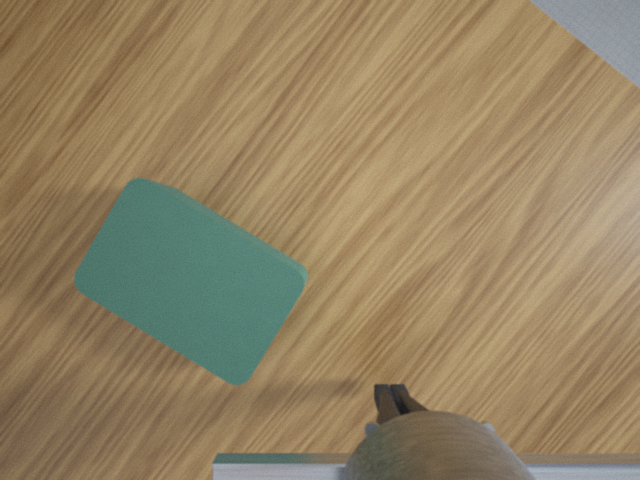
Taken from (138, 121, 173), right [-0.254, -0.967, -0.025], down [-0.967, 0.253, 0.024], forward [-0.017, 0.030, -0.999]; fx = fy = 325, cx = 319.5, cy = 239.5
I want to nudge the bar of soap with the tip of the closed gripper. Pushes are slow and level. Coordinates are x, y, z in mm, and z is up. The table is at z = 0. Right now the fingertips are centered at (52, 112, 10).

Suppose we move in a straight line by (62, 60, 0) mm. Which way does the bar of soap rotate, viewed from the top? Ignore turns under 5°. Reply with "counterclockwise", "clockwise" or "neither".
neither

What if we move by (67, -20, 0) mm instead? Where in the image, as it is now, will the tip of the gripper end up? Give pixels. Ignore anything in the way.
(394, 253)
